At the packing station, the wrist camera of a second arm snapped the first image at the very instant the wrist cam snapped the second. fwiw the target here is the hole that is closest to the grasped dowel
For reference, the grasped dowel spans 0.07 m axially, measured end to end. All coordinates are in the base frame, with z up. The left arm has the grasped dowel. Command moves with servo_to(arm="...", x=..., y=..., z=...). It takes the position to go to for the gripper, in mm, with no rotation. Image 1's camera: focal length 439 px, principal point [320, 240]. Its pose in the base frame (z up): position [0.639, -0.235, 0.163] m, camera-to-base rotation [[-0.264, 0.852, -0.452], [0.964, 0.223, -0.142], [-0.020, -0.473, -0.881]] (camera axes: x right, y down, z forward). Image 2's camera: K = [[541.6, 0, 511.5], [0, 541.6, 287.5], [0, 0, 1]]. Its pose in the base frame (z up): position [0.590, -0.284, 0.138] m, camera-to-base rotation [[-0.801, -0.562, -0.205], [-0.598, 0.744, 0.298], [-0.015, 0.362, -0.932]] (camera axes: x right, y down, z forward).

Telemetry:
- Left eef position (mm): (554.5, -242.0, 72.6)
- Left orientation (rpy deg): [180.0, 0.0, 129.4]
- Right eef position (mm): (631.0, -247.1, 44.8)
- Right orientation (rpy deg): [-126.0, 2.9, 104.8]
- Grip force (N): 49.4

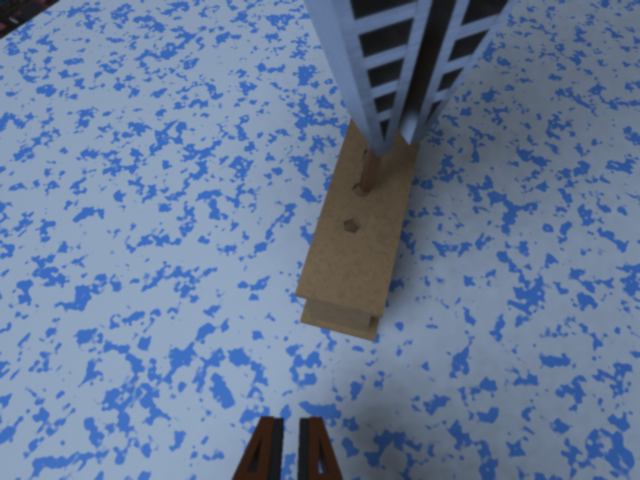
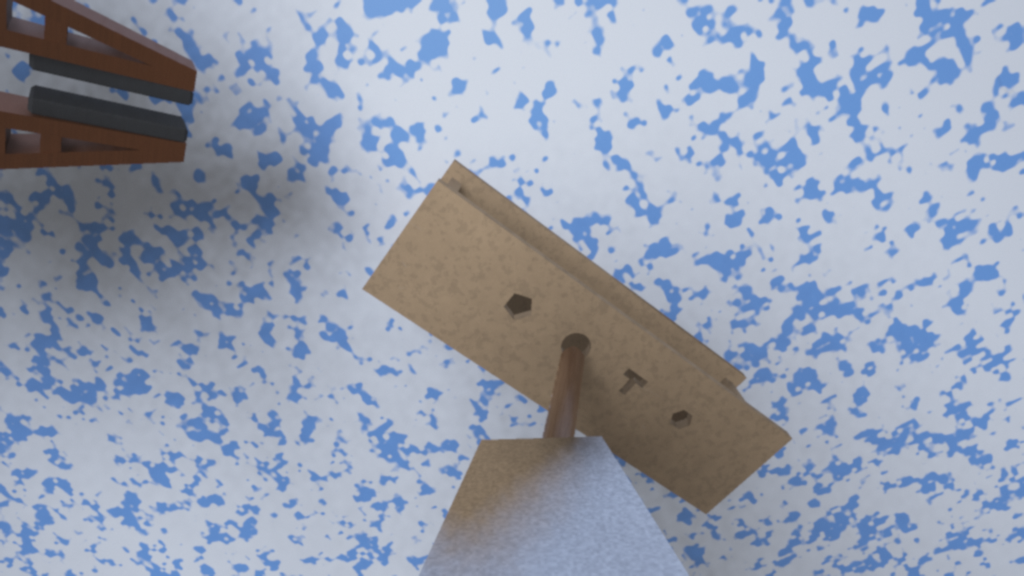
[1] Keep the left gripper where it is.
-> servo_to(arm="left", x=554.5, y=-242.0, z=72.6)
